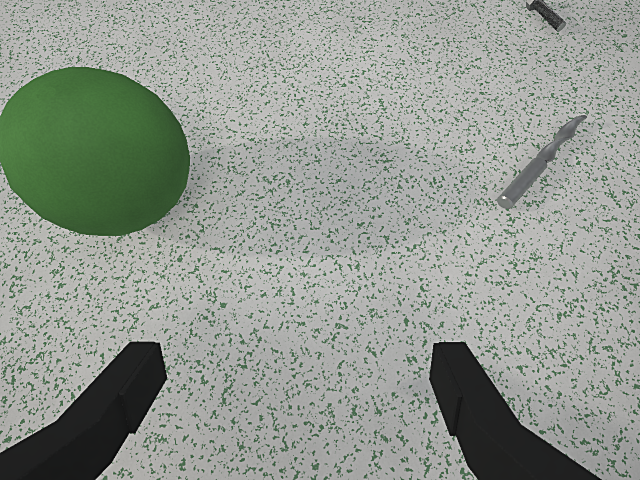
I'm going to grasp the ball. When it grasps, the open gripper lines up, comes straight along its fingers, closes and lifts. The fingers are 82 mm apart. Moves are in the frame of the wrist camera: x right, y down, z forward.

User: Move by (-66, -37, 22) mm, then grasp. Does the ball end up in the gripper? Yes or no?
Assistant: No

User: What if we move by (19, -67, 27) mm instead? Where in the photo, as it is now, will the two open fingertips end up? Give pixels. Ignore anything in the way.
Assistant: (243, 163) and (457, 161)

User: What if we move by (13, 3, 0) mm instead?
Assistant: (207, 368) and (475, 369)

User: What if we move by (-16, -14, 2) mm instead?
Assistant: (114, 312) and (376, 312)
